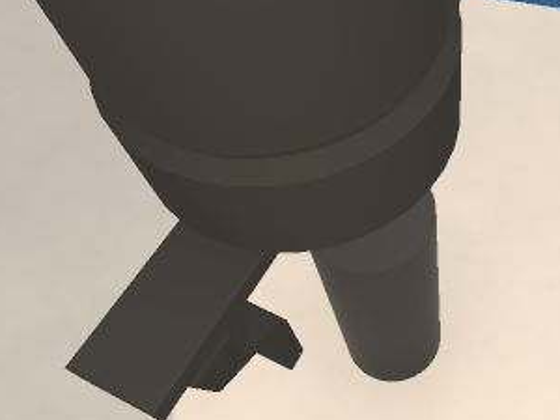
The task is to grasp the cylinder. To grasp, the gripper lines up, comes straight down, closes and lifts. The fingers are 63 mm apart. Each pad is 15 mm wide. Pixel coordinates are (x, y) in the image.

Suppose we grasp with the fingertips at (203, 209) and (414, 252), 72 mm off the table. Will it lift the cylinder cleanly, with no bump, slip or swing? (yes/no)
no
